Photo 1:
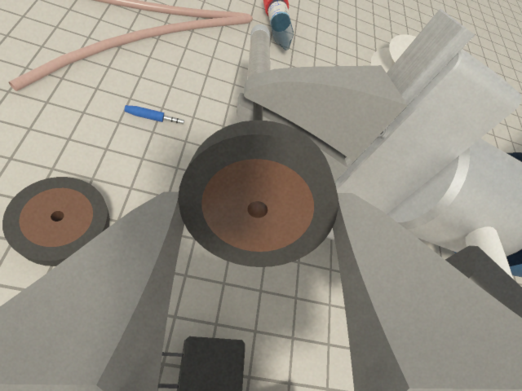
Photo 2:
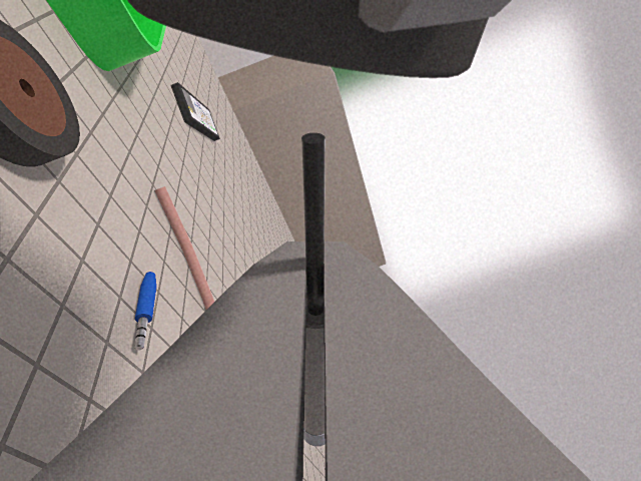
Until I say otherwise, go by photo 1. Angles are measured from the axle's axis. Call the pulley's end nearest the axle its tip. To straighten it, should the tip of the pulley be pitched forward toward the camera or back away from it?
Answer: The tip should be pitched forward toward the camera.
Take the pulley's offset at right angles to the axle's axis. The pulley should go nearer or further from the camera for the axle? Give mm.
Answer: Nearer, 1 mm.
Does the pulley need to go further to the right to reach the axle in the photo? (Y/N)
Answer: N
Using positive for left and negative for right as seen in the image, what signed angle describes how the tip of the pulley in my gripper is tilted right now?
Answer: -2.2°
